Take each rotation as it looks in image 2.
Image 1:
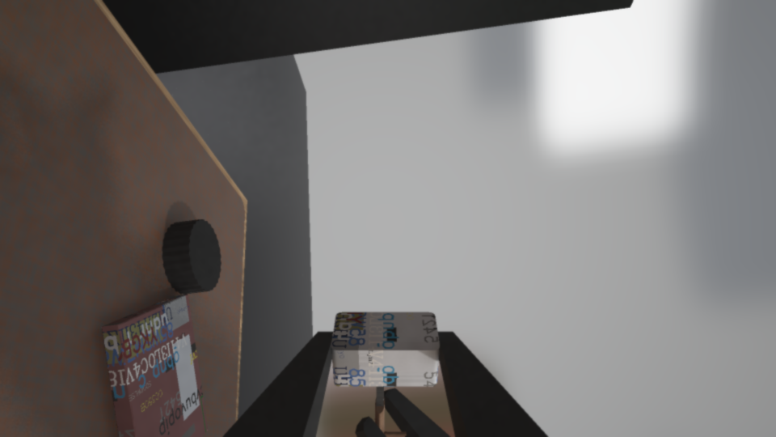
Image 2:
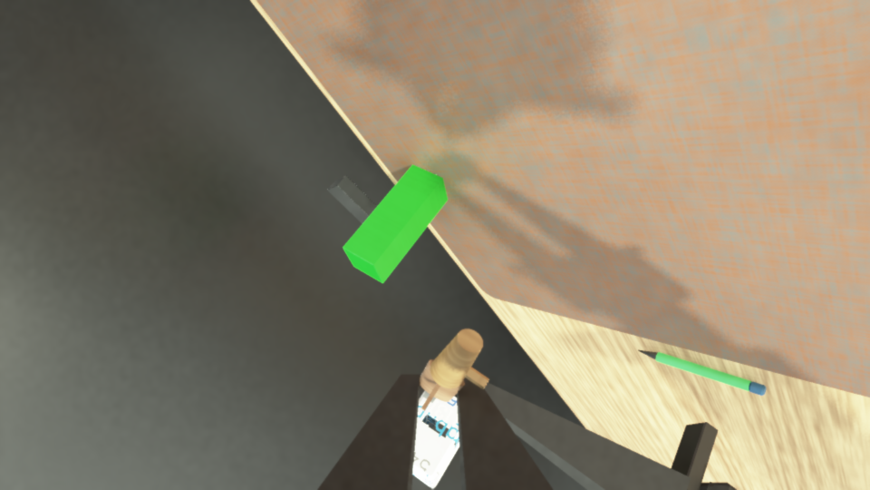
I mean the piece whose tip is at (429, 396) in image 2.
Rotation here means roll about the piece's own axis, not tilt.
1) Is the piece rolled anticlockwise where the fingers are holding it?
no
